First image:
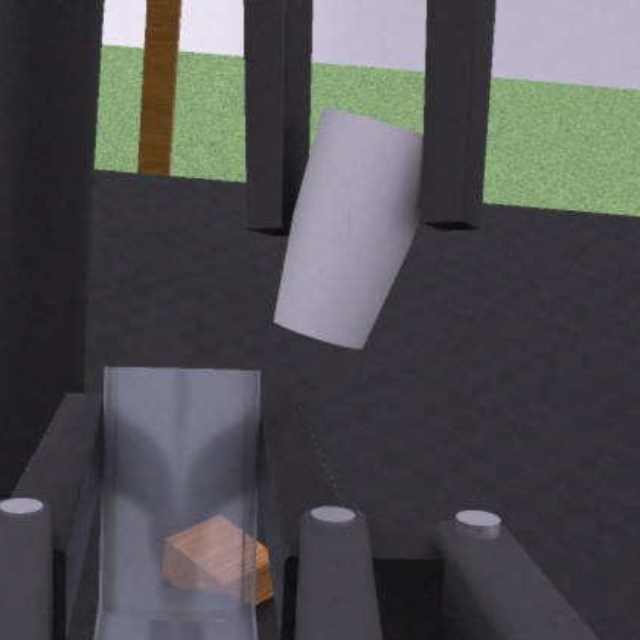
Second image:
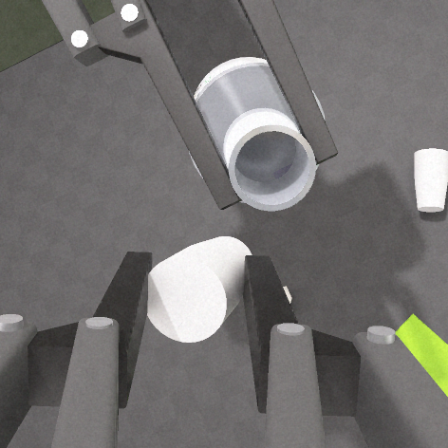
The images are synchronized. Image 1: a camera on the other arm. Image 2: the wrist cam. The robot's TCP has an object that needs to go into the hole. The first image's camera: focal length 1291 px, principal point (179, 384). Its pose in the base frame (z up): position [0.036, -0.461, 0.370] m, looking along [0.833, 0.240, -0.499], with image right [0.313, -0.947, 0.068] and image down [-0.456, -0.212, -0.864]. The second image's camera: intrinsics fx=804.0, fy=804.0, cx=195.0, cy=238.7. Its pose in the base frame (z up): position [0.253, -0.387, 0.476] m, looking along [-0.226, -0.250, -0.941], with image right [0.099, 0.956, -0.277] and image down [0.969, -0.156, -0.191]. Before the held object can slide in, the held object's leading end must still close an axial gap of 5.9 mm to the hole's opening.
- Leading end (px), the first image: (317, 334)
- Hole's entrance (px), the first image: (182, 368)
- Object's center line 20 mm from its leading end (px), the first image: (357, 210)
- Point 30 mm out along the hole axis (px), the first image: (187, 158)
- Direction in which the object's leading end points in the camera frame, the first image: [-0.29, 0.94, 0.16]
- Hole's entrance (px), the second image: (272, 168)
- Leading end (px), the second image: (226, 263)
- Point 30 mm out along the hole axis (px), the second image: (282, 190)
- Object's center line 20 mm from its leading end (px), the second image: (202, 284)
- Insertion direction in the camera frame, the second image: [0.02, -0.25, 0.97]
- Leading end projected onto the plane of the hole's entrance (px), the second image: (226, 257)
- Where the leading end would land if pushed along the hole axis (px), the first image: (316, 372)

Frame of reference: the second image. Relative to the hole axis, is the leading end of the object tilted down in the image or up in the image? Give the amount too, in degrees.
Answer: 1° down

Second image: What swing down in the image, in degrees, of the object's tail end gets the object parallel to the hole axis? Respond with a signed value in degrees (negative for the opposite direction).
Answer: +1

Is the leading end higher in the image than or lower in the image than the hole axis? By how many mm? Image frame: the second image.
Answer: 23.7 mm lower

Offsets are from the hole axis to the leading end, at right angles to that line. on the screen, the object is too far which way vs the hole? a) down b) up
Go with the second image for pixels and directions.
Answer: a

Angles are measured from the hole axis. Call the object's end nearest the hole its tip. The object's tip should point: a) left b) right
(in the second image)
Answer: a

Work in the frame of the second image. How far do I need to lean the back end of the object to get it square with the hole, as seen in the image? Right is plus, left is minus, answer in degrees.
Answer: 18°
